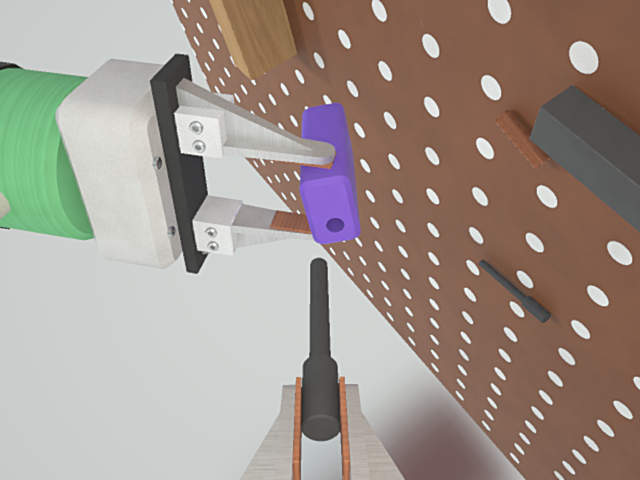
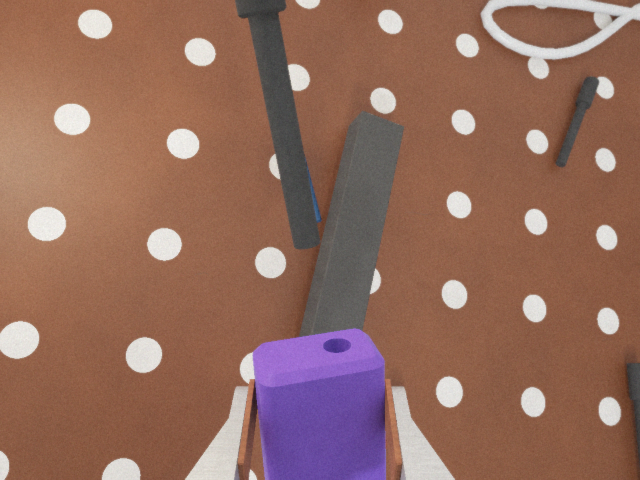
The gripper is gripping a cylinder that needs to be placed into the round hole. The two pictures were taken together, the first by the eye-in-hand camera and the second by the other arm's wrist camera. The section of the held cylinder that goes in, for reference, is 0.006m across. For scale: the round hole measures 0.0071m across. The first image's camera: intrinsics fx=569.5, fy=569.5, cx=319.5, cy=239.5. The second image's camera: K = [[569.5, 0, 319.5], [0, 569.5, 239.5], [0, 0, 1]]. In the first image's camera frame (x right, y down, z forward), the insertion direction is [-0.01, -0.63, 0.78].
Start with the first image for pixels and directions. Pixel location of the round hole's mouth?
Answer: (335, 225)

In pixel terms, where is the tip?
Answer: (318, 264)

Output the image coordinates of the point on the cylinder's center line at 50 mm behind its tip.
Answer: (320, 371)

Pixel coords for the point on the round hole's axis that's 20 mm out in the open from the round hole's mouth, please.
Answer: (336, 259)

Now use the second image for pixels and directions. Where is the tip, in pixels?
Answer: (307, 244)

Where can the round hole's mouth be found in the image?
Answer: (337, 345)

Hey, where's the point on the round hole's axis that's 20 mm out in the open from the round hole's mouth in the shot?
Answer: (333, 271)

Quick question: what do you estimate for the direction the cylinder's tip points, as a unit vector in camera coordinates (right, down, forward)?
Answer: [0.17, 0.93, 0.33]

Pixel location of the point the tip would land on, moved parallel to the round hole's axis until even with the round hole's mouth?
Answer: (314, 360)

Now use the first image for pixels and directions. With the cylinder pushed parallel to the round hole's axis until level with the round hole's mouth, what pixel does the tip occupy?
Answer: (318, 213)

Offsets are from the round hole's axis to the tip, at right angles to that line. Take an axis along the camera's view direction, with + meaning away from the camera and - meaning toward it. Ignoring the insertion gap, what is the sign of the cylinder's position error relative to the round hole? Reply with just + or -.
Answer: -

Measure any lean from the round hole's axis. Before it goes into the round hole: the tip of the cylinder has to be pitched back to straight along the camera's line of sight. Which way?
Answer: Toward the lens

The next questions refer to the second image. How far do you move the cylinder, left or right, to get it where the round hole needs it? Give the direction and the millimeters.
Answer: 5.7 mm right
